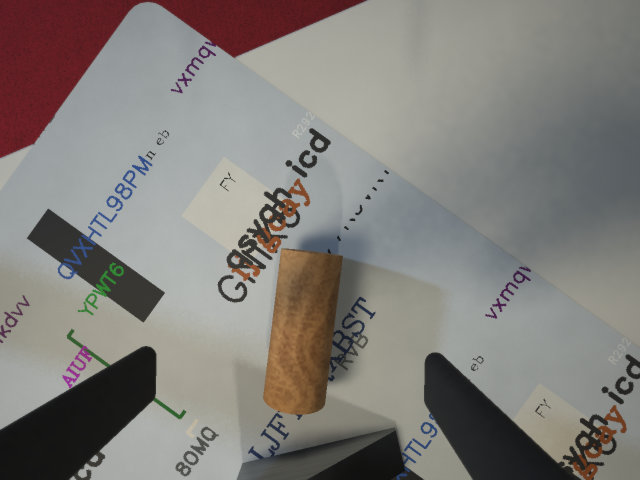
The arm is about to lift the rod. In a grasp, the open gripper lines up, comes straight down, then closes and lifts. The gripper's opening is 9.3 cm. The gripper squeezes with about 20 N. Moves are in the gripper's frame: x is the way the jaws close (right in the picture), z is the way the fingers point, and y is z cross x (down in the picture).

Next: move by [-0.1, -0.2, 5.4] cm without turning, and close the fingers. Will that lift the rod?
No.

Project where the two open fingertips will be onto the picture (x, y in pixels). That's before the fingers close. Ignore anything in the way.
[206, 328] and [389, 332]

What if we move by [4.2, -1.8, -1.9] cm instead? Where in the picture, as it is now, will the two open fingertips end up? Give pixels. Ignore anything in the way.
[270, 341] and [591, 348]

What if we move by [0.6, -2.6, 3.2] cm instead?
[206, 288] and [416, 292]

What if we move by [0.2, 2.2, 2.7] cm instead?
[191, 401] and [409, 405]
